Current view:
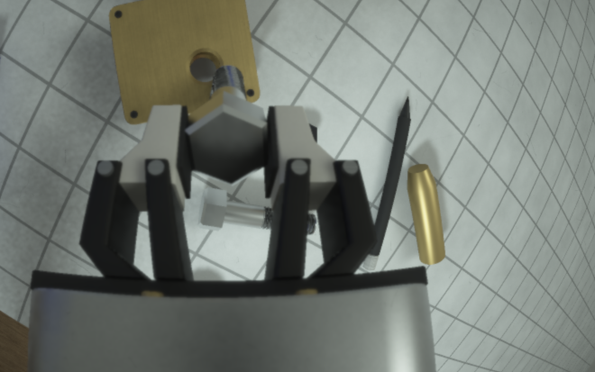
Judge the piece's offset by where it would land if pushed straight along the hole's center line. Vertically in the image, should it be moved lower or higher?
Higher
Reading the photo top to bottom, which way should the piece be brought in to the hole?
Toward the top
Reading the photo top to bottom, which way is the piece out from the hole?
Toward the bottom
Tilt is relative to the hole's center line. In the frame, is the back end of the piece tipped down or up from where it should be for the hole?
down
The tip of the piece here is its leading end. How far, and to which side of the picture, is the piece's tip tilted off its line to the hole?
6° to the right
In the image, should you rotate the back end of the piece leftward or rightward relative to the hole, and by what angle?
Rightward, 6°
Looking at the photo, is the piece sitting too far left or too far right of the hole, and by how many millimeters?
Too far right, 11.9 mm
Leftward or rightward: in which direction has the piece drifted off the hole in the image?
Rightward
